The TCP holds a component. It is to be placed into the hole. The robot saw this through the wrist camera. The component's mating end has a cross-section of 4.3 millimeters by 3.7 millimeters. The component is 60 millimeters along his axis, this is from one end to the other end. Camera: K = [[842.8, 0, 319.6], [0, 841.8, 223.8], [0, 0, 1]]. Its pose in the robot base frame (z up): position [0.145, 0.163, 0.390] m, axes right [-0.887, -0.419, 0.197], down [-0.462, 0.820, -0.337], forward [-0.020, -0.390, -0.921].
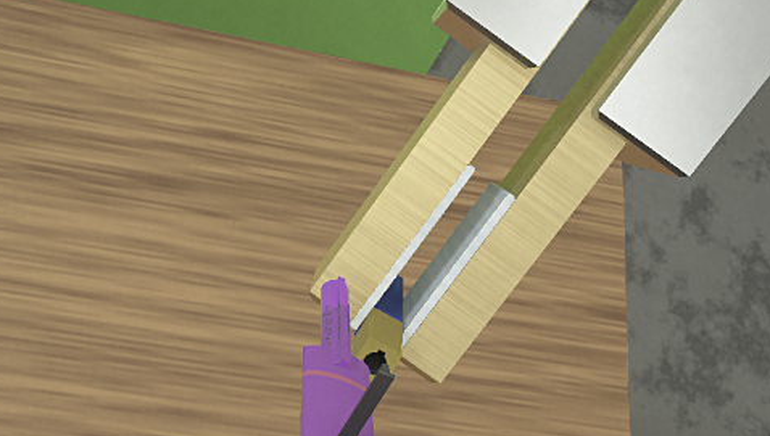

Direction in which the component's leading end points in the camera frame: [0.00, -0.50, 0.87]
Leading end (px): [334, 290]
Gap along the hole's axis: 3.1 cm
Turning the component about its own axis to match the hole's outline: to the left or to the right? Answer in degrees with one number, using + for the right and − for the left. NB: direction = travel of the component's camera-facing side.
+3.0
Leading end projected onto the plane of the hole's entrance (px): [350, 232]
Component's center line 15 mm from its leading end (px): [336, 363]
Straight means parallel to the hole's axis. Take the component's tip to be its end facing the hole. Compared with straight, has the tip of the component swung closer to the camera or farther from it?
closer
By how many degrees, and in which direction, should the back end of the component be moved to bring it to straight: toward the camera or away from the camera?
15.2°, toward the camera
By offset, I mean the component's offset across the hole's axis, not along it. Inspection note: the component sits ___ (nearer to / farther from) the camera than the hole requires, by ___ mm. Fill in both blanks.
Nearer to, 23 mm
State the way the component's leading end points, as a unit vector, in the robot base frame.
[0.21, -0.75, -0.63]
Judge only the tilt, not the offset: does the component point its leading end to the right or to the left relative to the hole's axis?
Left
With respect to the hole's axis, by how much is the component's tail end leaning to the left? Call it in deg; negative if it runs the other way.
-7.8
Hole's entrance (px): [374, 363]
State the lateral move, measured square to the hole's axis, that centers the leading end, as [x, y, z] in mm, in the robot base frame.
[-14.6, 14.9, -11.5]
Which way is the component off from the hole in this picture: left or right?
left
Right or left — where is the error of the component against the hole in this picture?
Left
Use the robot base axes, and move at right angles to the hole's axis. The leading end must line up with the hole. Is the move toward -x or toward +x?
-x
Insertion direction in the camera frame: [0.10, -0.24, 0.97]
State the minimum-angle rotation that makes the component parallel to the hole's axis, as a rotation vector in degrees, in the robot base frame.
[12, 10, -8]
